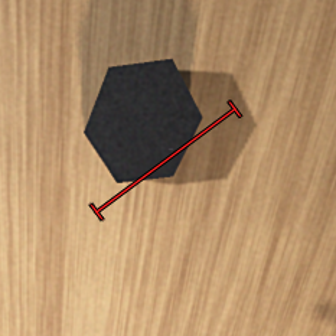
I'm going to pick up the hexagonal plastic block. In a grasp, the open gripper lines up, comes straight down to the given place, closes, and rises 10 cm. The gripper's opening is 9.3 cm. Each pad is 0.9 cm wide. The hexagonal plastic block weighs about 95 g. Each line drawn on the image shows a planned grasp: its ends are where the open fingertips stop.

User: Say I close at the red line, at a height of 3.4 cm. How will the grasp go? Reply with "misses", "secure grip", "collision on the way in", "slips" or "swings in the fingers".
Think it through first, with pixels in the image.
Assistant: Open fingertips: [96, 211] and [234, 109]
Way in: clear.
The fingers overlap it by 0.4 cm from their tips.
They meet a corner or a slope.
That's too steep for friction to hold.
Answer: slips
